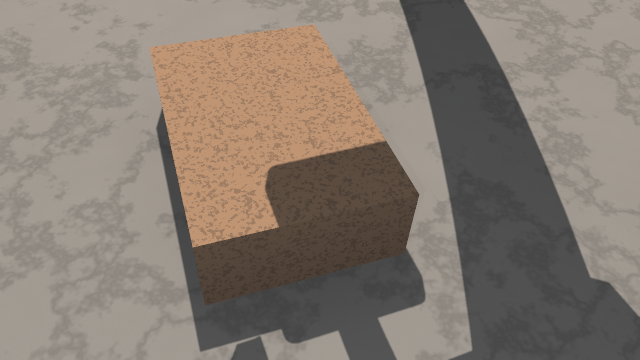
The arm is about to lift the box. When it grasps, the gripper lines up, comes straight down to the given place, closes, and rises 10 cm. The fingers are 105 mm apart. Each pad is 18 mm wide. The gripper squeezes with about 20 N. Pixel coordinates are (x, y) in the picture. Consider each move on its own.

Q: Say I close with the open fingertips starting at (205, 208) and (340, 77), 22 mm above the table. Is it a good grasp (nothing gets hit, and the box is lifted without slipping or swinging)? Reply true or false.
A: false

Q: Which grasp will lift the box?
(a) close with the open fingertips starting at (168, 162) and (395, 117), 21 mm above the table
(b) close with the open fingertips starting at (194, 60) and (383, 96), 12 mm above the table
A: (a)

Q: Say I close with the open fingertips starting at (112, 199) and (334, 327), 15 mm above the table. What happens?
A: It slips out as the fingers close.

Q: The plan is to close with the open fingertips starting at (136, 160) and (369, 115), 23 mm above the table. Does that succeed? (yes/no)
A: yes

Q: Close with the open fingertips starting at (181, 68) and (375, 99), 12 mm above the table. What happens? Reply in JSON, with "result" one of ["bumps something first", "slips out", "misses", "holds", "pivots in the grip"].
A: {"result": "slips out"}

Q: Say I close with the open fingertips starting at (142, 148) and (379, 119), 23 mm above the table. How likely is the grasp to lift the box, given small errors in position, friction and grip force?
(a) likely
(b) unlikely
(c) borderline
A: a

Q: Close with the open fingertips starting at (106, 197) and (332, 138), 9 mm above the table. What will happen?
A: A finger hits the box on the way in.

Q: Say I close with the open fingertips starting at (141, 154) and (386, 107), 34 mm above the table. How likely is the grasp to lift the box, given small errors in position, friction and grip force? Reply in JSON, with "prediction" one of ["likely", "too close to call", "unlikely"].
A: {"prediction": "too close to call"}

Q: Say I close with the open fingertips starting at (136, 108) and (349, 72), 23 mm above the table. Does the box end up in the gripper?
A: Yes.

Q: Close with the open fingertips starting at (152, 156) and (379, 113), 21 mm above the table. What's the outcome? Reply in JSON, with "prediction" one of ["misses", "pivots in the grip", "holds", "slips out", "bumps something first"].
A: {"prediction": "holds"}

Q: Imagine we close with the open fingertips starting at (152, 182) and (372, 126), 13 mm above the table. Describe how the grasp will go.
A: It's held firmly, and lifts cleanly.
